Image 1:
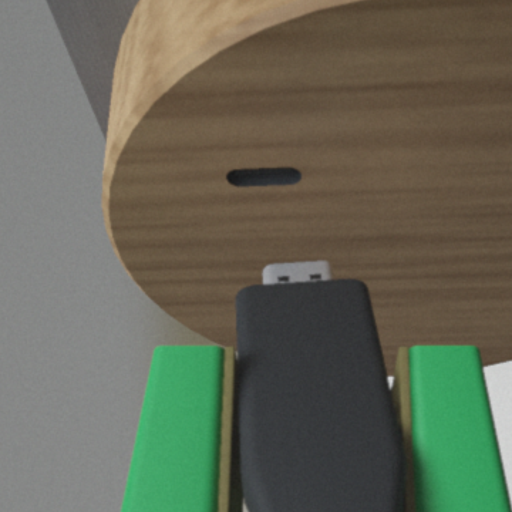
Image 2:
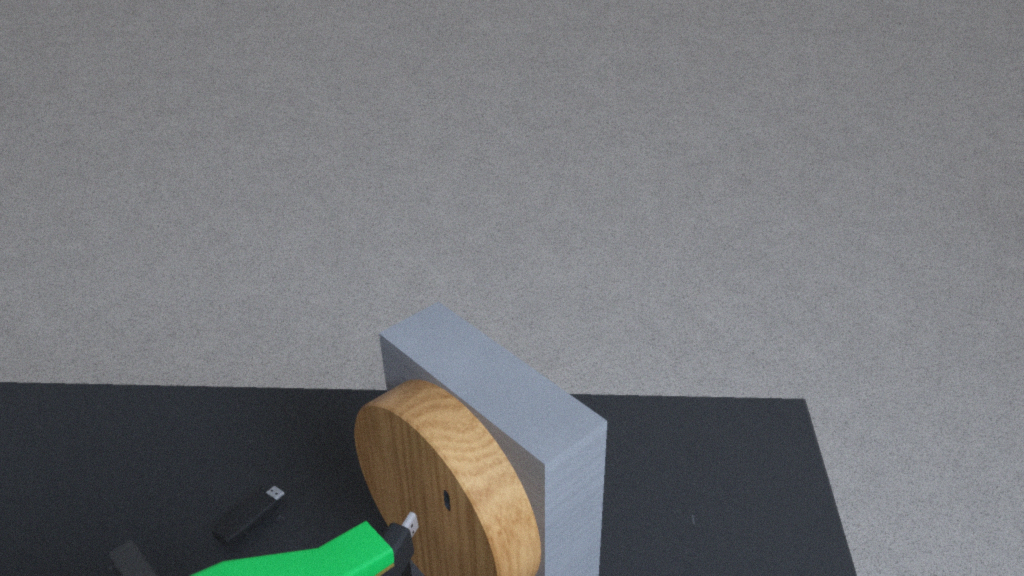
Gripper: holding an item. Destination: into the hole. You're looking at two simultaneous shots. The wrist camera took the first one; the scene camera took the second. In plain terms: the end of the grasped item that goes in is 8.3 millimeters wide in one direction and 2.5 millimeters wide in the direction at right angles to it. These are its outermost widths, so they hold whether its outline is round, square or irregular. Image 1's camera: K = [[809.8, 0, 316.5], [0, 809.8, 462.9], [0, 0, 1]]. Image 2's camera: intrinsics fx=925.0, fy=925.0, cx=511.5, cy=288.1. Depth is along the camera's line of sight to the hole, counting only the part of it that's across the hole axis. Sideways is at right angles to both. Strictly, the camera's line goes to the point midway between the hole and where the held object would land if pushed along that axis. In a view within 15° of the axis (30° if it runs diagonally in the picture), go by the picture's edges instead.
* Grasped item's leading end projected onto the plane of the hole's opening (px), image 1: [298, 196]
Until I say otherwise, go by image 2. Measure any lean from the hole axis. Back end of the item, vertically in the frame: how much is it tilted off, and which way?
22°, down
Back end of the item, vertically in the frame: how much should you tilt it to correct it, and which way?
22°, up
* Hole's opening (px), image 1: [263, 177]
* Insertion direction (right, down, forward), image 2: [0.74, -0.41, 0.53]
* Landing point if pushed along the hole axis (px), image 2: [440, 501]
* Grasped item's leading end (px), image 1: [297, 270]
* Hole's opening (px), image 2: [446, 500]
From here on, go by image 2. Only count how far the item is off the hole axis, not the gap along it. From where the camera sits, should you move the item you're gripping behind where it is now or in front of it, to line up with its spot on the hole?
In front
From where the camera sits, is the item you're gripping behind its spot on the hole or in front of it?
Behind
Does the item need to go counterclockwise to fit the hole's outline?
Yes
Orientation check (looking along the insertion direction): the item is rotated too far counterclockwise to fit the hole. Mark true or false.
False
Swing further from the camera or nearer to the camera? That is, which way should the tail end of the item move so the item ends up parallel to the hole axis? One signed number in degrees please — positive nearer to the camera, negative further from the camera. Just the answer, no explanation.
-8
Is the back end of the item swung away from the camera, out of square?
No
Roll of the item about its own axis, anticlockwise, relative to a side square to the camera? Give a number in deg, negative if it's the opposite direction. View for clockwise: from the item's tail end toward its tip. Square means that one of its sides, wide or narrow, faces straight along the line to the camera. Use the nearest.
23
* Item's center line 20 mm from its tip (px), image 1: [312, 384]
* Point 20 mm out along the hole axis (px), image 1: [259, 327]
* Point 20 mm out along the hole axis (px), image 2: [395, 535]
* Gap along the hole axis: 10.5 mm
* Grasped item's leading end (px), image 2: [414, 519]
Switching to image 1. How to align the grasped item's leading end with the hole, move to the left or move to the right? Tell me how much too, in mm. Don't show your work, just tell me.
Left, 4.2 mm
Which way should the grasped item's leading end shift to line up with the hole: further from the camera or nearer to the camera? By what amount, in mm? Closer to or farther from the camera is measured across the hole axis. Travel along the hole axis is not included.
Nearer, 3.3 mm
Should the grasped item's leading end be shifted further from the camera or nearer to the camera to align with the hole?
Nearer
